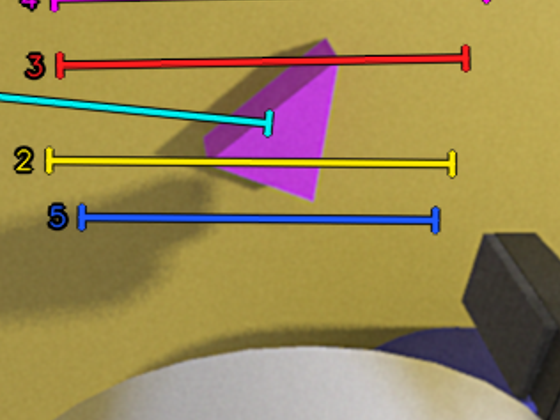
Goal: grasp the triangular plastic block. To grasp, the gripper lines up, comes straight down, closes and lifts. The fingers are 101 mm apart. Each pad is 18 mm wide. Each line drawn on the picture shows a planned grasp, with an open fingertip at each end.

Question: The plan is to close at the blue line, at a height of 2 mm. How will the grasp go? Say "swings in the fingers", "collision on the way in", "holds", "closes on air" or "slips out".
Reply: closes on air
